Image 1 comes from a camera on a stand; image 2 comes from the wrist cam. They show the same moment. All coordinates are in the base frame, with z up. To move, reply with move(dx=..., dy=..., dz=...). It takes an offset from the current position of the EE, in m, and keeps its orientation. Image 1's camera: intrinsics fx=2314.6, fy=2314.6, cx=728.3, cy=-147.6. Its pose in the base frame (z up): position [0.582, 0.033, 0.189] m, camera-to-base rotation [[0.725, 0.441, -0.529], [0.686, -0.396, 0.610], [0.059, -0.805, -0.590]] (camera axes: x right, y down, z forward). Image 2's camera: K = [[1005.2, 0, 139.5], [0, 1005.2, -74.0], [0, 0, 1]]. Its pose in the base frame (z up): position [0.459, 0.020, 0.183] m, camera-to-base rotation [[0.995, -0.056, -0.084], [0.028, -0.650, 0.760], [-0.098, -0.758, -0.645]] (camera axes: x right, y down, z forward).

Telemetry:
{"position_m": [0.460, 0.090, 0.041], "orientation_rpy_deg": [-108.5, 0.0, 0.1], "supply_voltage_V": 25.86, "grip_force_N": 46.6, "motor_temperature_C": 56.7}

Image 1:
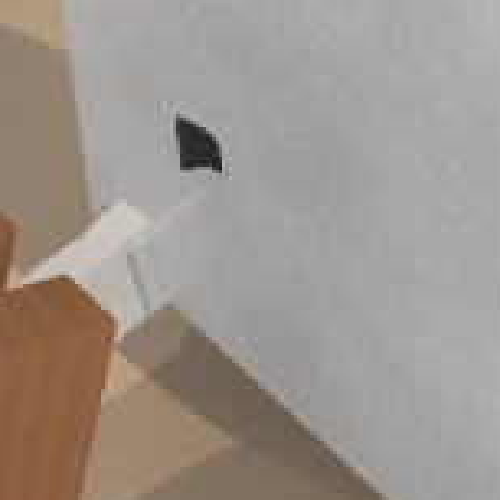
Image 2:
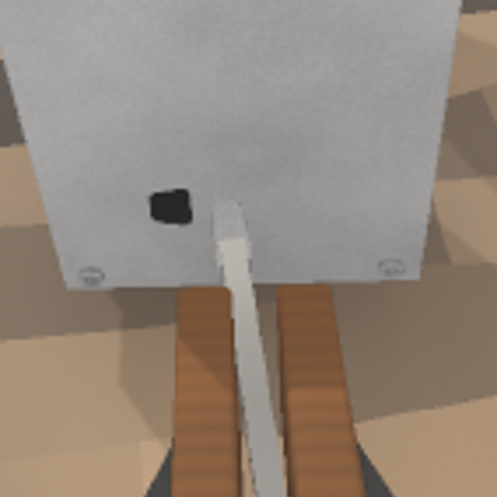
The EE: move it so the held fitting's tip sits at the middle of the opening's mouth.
move(dx=-0.009, dy=0.004, dz=-0.006)

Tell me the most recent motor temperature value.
56.7 C
